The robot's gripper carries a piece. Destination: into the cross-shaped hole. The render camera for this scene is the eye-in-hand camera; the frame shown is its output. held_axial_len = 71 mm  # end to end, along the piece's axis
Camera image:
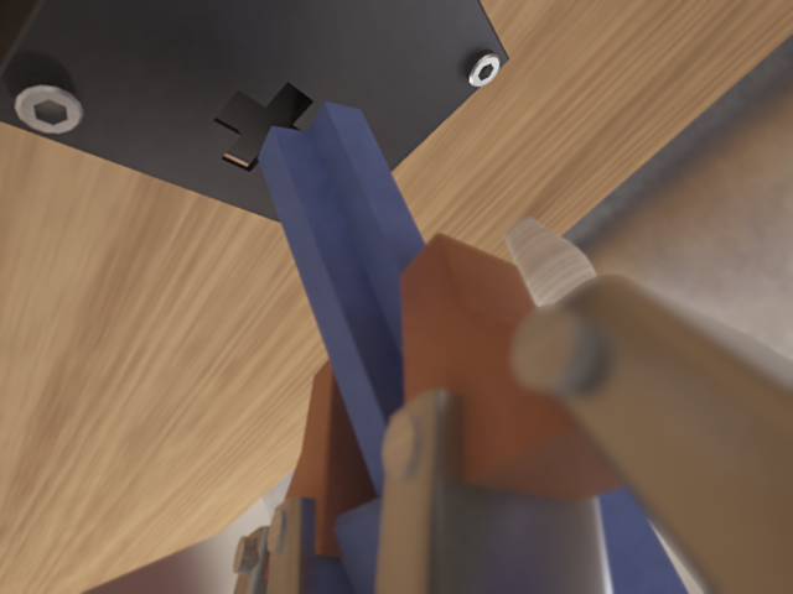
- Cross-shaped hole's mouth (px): [267, 130]
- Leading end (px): [318, 149]
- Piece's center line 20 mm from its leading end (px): [363, 259]
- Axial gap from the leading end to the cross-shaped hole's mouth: 12.4 mm
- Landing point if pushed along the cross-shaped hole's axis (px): [287, 99]
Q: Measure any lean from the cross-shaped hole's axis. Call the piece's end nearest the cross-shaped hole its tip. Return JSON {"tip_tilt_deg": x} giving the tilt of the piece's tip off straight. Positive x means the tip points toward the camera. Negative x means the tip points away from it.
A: {"tip_tilt_deg": 3}
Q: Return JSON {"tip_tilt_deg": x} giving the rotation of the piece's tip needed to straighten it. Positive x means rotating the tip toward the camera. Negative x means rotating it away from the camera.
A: {"tip_tilt_deg": -3}
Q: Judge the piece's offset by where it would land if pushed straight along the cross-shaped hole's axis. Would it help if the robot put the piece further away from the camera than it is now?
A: Yes
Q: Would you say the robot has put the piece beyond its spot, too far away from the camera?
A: No
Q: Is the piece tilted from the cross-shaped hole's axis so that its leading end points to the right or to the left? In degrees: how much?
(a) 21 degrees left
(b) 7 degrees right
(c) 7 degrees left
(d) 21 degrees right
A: b
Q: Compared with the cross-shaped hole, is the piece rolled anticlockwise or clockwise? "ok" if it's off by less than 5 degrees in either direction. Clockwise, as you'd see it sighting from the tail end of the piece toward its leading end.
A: Anticlockwise
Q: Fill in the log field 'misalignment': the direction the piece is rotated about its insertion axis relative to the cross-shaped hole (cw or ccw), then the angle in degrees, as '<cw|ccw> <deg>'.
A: ccw 23
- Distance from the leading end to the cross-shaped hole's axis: 6.5 mm
